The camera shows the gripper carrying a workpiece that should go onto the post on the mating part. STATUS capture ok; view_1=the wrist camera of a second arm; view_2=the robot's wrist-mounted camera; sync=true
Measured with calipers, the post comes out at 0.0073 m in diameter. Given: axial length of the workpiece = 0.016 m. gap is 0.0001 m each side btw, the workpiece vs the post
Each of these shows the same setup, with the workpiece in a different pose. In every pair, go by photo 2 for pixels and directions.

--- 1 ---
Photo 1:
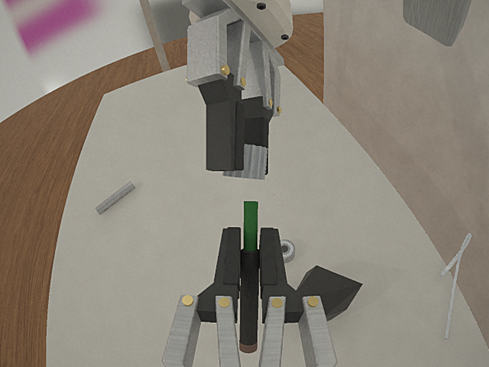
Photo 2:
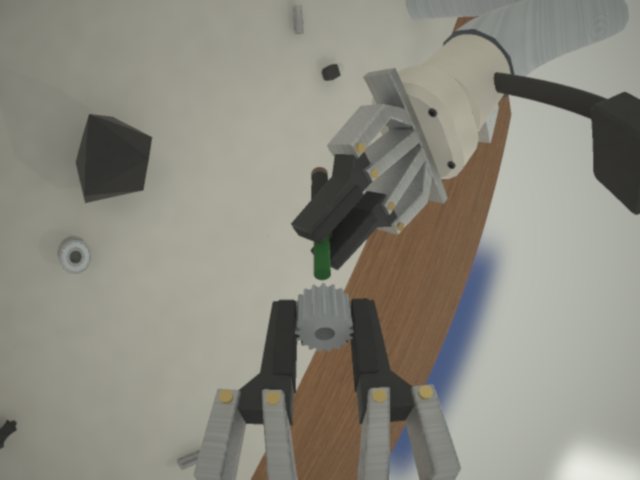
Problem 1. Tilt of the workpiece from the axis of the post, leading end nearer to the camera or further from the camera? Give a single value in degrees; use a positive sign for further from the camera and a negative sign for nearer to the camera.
6
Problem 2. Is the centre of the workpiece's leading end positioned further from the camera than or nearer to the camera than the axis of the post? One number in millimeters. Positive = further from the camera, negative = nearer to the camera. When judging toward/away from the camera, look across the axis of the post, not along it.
4
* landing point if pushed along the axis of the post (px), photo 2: (322, 281)
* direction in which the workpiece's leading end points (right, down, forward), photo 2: [-0.03, -0.56, 0.83]

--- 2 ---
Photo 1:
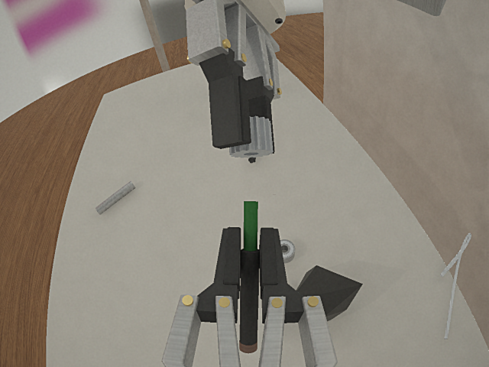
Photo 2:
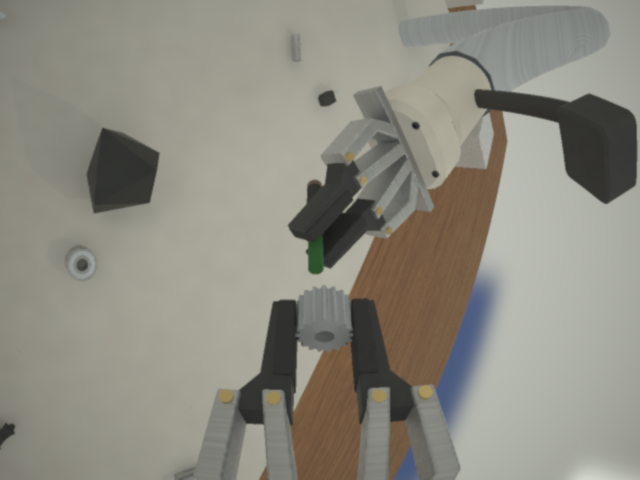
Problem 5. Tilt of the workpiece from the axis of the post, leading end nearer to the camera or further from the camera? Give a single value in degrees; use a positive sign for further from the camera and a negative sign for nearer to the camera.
-5
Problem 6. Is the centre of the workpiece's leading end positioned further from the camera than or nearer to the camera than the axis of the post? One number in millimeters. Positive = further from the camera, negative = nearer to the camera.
-1
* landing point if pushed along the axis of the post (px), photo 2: (322, 266)
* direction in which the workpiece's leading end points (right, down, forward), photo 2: [-0.01, -0.64, 0.77]

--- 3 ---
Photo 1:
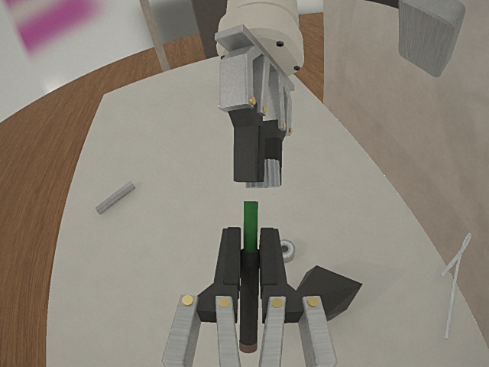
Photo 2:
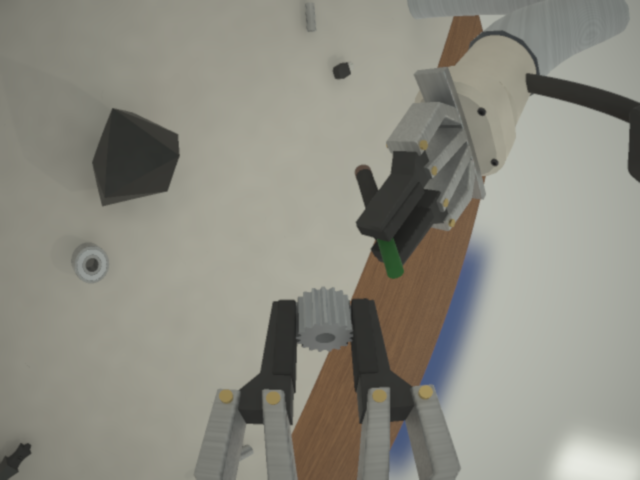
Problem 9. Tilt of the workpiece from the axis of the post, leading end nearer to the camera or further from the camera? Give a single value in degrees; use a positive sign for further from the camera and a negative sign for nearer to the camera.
-3
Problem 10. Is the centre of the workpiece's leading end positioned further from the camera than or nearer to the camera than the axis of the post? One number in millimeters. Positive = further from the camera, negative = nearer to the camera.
1
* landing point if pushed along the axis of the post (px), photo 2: (321, 289)
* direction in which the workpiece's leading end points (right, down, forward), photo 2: [-0.05, -0.68, 0.73]

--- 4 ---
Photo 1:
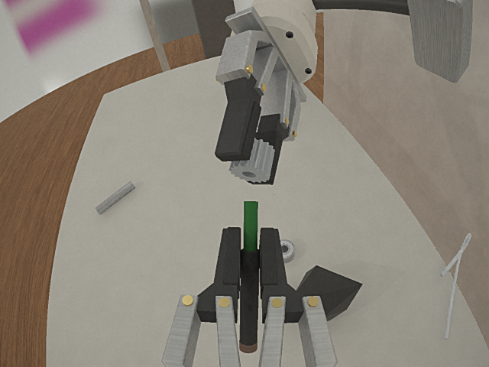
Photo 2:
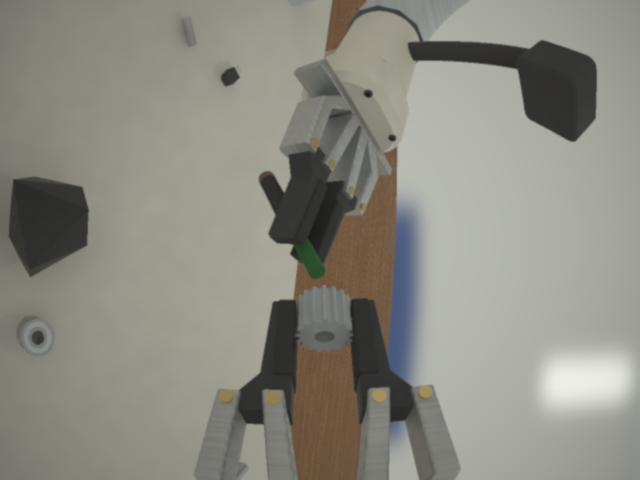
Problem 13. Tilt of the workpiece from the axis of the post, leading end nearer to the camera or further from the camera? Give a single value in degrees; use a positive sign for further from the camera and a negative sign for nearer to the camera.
7
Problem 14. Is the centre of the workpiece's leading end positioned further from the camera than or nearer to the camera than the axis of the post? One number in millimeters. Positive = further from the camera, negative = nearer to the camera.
2
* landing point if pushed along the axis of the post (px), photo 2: (311, 279)
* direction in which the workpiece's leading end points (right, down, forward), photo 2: [-0.01, -0.64, 0.77]
